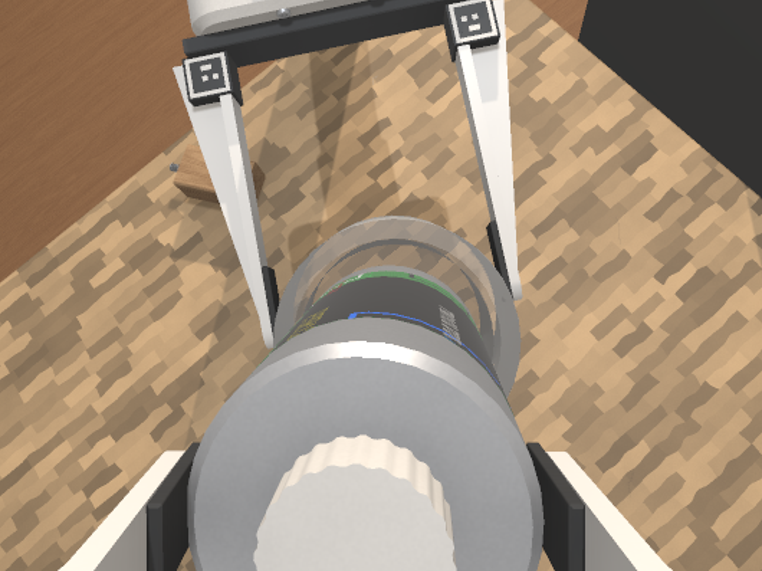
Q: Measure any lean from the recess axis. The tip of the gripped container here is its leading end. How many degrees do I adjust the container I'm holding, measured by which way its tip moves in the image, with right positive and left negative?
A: -3°
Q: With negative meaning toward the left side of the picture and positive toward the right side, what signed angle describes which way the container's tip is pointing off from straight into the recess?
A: +3°
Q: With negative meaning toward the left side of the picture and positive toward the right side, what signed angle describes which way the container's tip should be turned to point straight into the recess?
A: -3°
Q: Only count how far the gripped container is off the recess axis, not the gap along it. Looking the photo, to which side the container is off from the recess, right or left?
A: Left
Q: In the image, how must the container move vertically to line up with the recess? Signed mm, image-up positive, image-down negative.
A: +3.2 mm
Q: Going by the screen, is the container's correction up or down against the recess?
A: The correction is up on the screen.
